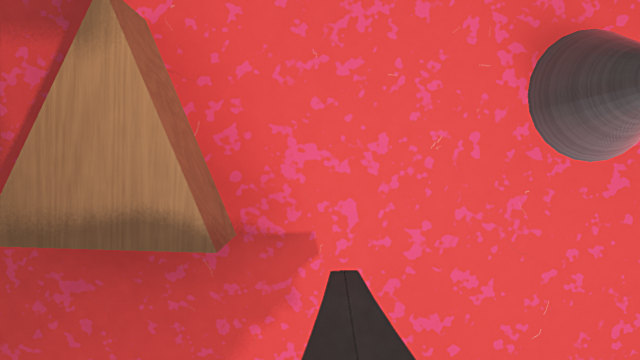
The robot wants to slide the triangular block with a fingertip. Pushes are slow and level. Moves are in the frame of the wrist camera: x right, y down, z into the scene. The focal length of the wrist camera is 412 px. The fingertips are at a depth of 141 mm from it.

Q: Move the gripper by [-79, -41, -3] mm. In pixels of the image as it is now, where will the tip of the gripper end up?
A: [108, 158]

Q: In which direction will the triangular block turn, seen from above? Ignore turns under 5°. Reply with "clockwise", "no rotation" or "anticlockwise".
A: clockwise
